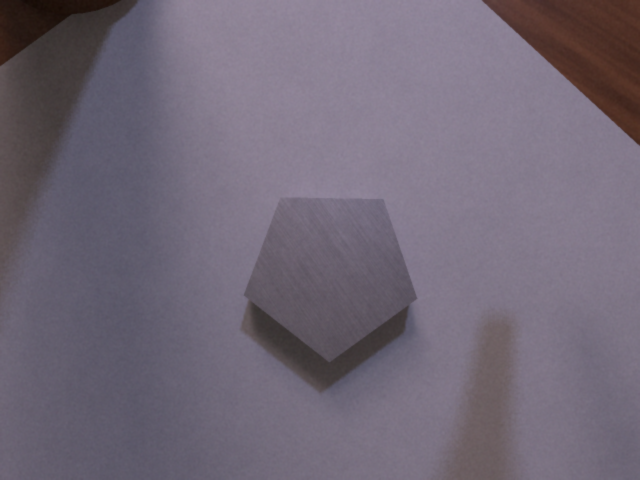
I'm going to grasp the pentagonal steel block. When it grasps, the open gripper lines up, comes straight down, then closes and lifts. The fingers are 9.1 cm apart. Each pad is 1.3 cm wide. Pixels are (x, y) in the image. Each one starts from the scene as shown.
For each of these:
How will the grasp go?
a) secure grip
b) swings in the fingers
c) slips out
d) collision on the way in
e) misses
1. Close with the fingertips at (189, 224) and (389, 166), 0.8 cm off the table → c
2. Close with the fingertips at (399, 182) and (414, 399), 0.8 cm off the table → c
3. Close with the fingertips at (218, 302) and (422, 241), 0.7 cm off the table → a
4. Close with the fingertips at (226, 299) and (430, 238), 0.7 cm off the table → a
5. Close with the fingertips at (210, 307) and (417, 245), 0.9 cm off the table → a
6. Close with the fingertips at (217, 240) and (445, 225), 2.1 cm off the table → e
